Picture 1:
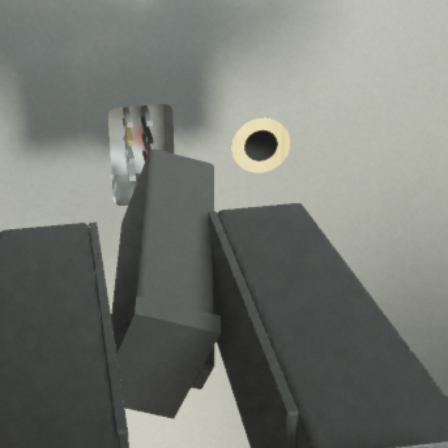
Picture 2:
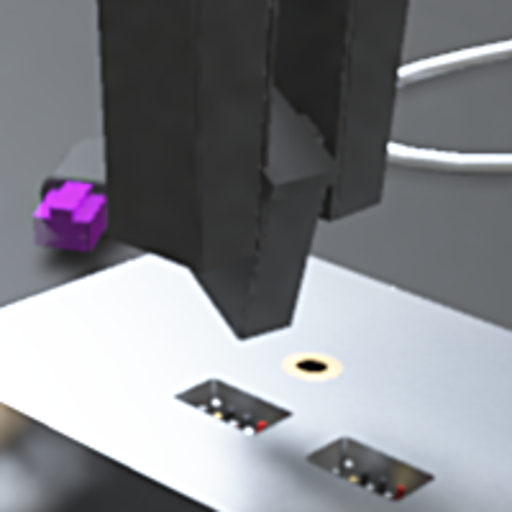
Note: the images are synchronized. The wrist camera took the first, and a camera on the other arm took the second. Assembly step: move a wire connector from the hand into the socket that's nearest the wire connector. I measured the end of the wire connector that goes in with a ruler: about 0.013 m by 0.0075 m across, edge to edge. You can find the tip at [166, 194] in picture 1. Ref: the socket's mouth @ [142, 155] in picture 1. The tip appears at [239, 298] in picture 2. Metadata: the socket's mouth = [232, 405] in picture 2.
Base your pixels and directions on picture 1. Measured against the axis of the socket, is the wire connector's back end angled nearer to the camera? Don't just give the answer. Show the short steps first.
Tip at [166, 194]
20 mm back along its center line: [157, 337]
If it were straight, that would be at [195, 288]
The difference has a component of 44.1 px further from the camera
At about 8.83 px/mm, that's 44.1 / 8.83 = 5.0 mm
Its back end leans asin(5.0 / 20) = 14° that way, so its tip points nearer to the camera
Final answer: No

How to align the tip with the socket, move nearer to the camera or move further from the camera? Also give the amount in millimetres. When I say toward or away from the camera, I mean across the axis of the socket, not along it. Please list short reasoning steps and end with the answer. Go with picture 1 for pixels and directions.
Picture 1: tip at [166, 194], socket at [142, 155]
Picture 2: tip at [239, 298], socket at [232, 405]
Let g be the gap along the axis, d the offset away from picture 1's camera, and s the offset to the right in picture 1
s ≈ 1.4 mm
In picture 1 it looks 5.0 mm out along the axis: 0.42 g + 0.91 d - 0.01 s = 5.0
In picture 2 it looks 12.4 mm out along the axis: 0.89 g - 0.21 d + 0.41 s = 12.4
Solving: g = 13.2 mm, d = -0.6 mm
Final answer: 0.6 mm further

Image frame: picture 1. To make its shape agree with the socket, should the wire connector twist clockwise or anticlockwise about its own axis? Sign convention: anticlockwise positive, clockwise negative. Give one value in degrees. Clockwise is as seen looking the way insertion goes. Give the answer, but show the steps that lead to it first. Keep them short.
Across its tip, its midline runs from [134, 187] to [198, 202]
Matched to the socket, that would run from [133, 194] to [199, 195]
So it's rolled about 18° clockwise
Final answer: 18

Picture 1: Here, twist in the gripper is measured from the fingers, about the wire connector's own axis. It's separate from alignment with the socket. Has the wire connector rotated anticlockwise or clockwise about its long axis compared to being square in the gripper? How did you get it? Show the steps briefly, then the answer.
Across its tip, its midline runs from [134, 187] to [198, 202]
Square in the fingers, that would run from [133, 193] to [199, 196]
So it's rolled about 16° clockwise
Final answer: Clockwise

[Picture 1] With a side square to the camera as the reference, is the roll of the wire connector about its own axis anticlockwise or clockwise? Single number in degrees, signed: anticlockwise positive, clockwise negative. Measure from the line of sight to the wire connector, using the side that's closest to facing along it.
-14

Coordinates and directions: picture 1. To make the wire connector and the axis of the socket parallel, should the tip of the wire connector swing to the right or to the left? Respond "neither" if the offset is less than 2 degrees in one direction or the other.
Left

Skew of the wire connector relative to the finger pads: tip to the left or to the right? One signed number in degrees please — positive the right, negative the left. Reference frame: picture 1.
11

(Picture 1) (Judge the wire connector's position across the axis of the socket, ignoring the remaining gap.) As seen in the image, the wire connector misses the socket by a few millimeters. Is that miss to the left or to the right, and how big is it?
To the right, 1.4 mm

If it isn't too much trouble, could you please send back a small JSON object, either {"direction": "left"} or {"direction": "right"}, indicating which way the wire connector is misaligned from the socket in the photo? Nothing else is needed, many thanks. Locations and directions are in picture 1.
{"direction": "right"}
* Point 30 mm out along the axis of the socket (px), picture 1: [178, 279]
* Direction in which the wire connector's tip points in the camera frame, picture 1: [0.08, -0.63, 0.77]
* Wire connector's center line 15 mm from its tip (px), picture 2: [259, 197]
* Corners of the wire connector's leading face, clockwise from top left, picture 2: [185, 269], [240, 254], [294, 328], [238, 344]
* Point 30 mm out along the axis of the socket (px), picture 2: [245, 160]
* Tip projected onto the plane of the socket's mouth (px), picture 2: [234, 399]
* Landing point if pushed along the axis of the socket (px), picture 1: [152, 149]

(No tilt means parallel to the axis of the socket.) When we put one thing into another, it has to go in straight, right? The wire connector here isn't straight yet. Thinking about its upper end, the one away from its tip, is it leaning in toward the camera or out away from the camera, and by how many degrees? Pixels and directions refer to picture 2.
In toward the camera, 20 degrees.

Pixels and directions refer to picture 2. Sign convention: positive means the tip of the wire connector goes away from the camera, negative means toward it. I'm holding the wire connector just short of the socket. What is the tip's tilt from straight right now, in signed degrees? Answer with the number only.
20
